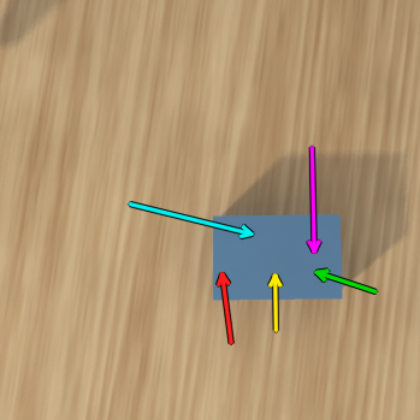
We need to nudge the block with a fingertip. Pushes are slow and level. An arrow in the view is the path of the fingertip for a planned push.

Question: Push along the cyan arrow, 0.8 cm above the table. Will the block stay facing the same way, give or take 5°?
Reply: No.
